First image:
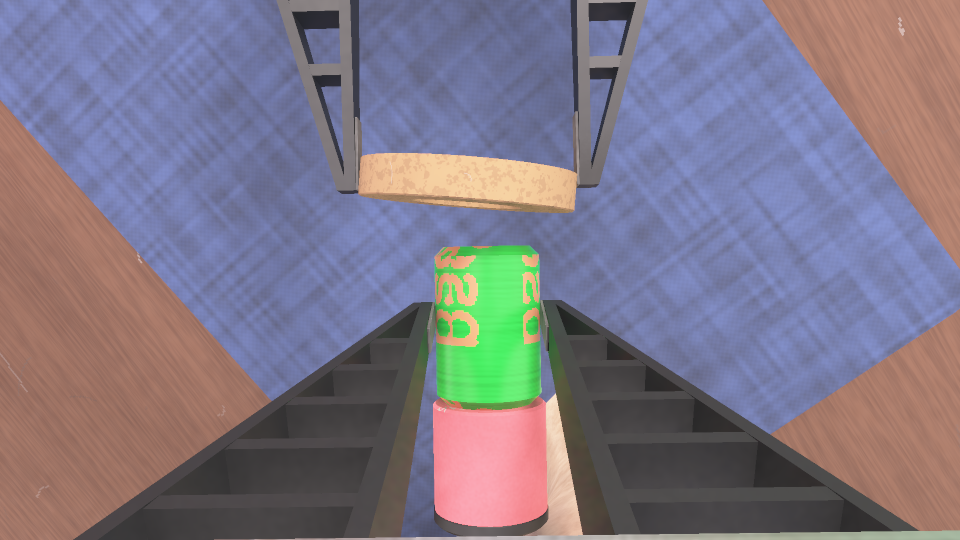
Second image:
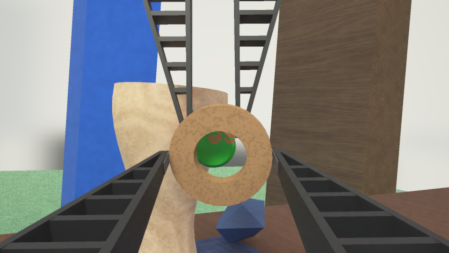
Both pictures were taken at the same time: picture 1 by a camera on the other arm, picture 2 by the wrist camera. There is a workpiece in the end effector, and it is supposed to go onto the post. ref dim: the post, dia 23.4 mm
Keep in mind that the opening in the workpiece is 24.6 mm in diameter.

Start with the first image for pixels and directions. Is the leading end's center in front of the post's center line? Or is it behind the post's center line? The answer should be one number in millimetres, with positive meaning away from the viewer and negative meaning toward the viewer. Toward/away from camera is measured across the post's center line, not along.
0
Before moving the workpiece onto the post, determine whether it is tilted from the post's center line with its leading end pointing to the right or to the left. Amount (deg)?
Left, 5.4 degrees
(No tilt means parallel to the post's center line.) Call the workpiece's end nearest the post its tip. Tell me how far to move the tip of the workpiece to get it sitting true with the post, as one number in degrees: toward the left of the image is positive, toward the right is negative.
-5.4°
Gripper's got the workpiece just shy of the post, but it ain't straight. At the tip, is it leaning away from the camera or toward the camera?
Away
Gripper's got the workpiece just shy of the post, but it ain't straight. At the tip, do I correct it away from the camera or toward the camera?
Toward
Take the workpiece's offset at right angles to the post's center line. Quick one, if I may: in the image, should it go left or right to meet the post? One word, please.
right
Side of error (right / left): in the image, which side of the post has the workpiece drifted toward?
Left
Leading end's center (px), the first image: (466, 204)
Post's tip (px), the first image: (486, 246)
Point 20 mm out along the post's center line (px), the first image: (484, 156)
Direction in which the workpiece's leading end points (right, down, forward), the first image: [-0.08, 1.00, 0.06]
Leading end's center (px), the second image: (221, 152)
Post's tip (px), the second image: (213, 147)
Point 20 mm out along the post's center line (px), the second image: (212, 159)
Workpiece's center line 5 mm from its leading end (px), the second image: (220, 155)
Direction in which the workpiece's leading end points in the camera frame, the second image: [0.09, -0.18, 0.98]
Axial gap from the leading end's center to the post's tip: 10 mm
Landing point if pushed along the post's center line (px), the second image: (221, 147)
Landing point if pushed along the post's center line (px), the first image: (467, 246)
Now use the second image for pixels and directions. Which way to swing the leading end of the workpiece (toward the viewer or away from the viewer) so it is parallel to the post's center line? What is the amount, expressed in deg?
Toward, 1.4 degrees
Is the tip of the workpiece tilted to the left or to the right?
The tip is tilted to the right.
